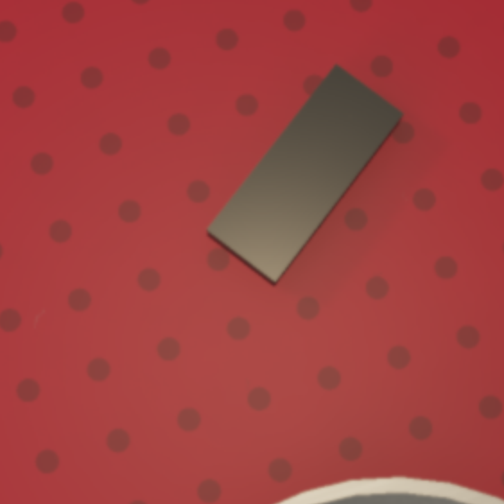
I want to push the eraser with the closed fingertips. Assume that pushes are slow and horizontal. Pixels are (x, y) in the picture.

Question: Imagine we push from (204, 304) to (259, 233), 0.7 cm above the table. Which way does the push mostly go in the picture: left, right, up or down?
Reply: up

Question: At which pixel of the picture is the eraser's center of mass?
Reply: (305, 175)

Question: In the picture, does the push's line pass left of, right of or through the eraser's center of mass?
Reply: Through it

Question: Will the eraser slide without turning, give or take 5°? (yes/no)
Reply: yes
